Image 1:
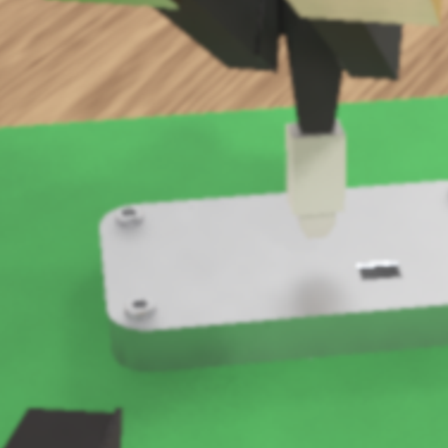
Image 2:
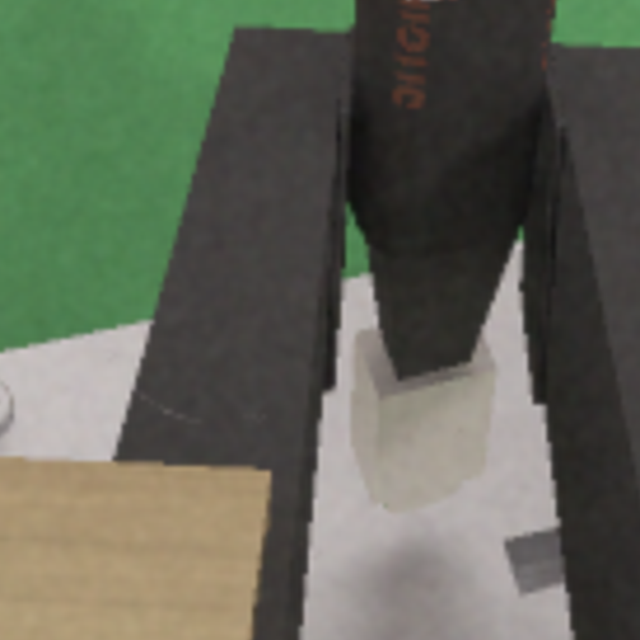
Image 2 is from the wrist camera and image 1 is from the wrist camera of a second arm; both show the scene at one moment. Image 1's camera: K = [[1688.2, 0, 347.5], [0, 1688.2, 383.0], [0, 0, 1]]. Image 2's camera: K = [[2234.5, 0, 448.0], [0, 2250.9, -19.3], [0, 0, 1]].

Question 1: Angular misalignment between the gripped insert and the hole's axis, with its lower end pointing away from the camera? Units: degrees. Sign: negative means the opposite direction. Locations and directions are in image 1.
-2.6
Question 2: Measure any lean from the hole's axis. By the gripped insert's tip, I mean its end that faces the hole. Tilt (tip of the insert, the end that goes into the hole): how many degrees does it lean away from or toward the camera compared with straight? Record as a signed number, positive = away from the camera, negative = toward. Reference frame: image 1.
-2.6°
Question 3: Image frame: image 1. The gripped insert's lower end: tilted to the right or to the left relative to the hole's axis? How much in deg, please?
left, 0.2°
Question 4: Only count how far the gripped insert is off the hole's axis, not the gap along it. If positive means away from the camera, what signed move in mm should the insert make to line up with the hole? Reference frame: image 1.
-3 mm
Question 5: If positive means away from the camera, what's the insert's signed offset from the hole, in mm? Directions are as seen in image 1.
+3 mm
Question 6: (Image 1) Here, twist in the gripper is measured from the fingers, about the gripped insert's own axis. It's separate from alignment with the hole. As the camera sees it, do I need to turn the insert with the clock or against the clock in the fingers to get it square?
with
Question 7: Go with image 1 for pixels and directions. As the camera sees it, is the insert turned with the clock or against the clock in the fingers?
against
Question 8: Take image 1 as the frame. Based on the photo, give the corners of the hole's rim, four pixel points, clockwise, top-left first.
(358, 265), (397, 262), (402, 276), (362, 280)
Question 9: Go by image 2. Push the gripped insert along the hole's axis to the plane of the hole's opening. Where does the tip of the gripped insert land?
(409, 528)
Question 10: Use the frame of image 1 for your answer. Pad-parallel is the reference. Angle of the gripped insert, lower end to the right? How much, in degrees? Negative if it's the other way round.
+0.2
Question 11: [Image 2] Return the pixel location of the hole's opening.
(553, 555)
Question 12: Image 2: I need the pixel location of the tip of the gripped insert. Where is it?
(412, 497)
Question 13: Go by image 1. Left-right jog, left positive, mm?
-11 mm
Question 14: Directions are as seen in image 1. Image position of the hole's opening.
(380, 271)
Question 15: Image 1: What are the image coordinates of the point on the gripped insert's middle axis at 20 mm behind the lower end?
(315, 131)
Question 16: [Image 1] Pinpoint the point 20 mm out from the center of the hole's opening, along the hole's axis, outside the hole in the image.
(382, 171)
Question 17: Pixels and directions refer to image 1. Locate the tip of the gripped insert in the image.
(315, 235)
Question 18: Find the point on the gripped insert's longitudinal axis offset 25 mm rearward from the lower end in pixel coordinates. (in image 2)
(428, 314)
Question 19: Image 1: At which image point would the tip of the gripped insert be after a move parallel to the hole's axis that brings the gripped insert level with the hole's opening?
(315, 260)
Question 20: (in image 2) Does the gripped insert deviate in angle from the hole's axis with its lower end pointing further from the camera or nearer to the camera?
nearer
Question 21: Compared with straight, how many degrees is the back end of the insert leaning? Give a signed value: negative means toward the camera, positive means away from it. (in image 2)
+2.5°
